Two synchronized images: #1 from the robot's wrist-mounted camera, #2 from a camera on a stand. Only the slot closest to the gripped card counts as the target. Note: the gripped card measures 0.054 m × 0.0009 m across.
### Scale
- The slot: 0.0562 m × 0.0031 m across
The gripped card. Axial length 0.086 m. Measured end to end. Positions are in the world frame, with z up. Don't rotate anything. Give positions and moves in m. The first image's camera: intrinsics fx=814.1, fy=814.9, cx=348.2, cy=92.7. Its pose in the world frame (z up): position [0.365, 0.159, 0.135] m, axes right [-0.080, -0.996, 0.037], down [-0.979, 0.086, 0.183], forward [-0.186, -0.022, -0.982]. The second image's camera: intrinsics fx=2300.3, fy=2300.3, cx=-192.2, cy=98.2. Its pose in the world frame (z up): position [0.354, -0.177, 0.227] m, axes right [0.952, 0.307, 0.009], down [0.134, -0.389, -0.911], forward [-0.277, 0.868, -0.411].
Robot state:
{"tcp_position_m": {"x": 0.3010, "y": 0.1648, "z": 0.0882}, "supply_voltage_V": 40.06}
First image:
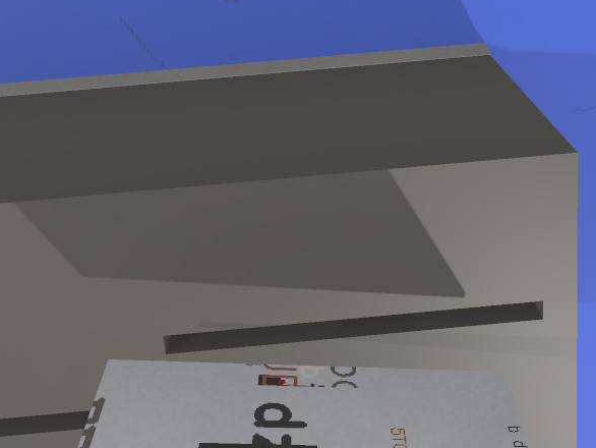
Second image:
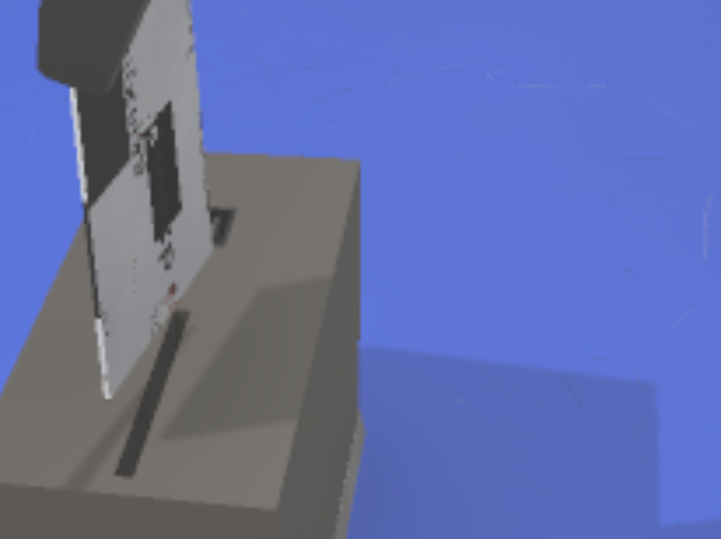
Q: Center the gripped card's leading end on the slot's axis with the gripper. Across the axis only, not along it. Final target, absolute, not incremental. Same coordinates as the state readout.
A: {"x": 0.3006, "y": 0.1582, "z": 0.0882}
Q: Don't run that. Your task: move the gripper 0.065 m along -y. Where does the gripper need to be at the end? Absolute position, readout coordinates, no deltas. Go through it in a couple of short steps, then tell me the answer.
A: Now at {"x": 0.3010, "y": 0.1648, "z": 0.0882}
Move by {"x": 0.0000, "y": -0.0650, "z": 0.0000}
x: 0.3010 + 0.0000 = 0.3010
y: 0.1648 - 0.0650 = 0.0998
z: 0.0882 + 0.0000 = 0.0882
Answer: {"x": 0.3010, "y": 0.0998, "z": 0.0882}
